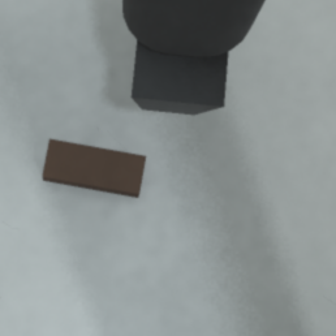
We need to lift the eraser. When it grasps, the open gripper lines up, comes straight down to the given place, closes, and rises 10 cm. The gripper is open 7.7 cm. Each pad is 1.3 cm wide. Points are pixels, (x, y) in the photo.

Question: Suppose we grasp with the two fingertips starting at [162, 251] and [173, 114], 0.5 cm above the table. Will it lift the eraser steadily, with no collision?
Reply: No.
